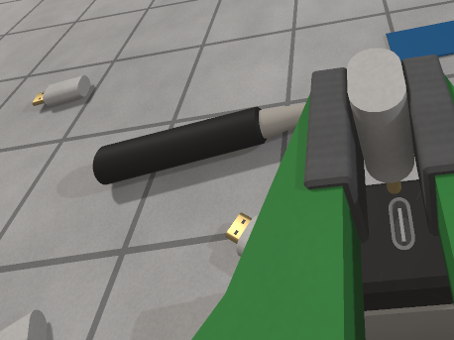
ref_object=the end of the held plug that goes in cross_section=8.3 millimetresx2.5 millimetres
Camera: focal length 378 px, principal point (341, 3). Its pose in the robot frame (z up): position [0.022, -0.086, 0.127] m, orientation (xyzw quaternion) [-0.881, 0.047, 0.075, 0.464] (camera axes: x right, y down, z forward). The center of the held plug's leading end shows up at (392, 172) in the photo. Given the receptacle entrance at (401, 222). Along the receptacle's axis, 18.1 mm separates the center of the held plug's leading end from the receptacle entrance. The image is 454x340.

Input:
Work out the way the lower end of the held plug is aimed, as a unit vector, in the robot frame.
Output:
[0.00, -0.01, -1.00]

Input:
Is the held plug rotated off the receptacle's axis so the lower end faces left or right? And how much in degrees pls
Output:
0°

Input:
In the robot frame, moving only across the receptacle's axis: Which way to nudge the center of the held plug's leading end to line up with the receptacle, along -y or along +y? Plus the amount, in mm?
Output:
-y, 0.3 mm

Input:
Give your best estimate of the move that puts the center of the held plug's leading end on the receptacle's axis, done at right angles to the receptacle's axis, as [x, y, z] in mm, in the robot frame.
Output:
[0.0, -0.3, 0.0]

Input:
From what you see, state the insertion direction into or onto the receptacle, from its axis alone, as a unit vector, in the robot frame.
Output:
[0.00, 0.00, -1.00]

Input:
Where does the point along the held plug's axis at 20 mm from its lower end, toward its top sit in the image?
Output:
(378, 98)

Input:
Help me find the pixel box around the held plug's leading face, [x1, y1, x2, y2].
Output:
[383, 152, 401, 194]

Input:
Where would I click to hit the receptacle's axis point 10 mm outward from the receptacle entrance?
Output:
(396, 197)

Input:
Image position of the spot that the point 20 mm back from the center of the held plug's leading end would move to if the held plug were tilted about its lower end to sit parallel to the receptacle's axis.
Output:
(378, 98)

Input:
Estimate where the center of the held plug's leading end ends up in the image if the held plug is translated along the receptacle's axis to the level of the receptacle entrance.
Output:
(401, 221)
